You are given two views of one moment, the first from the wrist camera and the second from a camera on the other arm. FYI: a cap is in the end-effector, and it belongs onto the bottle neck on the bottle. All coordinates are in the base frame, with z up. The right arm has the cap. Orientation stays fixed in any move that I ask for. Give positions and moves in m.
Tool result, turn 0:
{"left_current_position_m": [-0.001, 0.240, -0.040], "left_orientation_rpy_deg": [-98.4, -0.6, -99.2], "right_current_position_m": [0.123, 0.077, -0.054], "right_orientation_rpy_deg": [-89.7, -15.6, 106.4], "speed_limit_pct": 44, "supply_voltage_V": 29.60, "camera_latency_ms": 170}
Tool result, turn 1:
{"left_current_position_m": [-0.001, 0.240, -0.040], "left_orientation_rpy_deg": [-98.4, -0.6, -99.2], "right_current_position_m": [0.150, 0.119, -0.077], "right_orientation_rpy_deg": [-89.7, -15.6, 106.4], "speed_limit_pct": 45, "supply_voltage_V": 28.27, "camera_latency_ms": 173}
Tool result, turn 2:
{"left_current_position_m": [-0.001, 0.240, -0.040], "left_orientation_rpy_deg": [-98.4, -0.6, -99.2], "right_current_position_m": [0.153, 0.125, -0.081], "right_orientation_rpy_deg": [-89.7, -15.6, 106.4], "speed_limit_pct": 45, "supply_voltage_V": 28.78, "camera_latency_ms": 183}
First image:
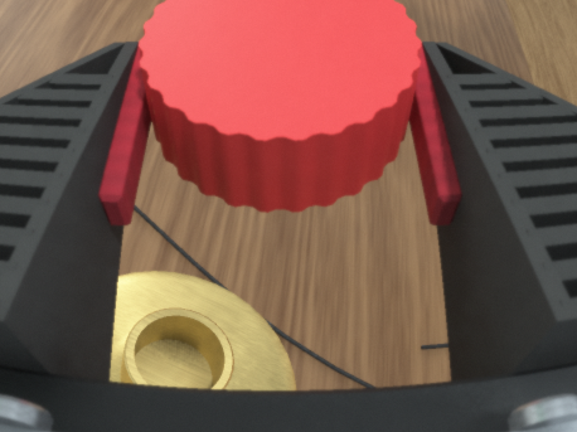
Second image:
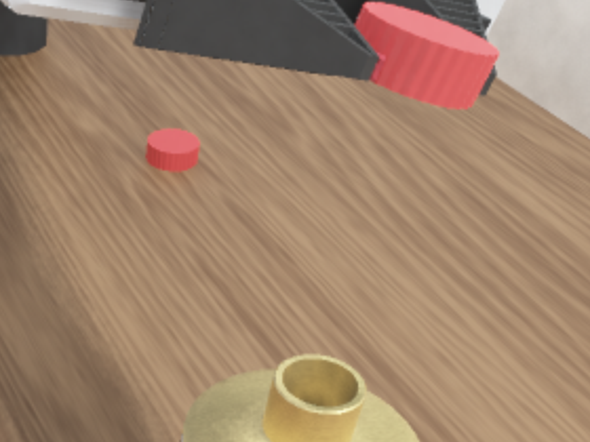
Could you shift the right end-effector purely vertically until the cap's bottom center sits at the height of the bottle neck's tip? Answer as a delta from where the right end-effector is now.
[0.000, 0.000, -0.086]
